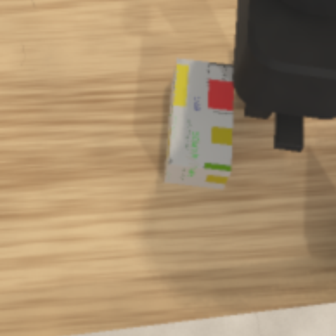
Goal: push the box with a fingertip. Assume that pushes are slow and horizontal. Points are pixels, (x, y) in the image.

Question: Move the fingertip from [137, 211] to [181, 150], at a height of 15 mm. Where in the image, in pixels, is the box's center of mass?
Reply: [199, 122]

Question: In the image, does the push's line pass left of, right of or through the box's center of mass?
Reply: Through it

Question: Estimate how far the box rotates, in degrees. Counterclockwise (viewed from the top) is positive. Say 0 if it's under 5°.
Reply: 0
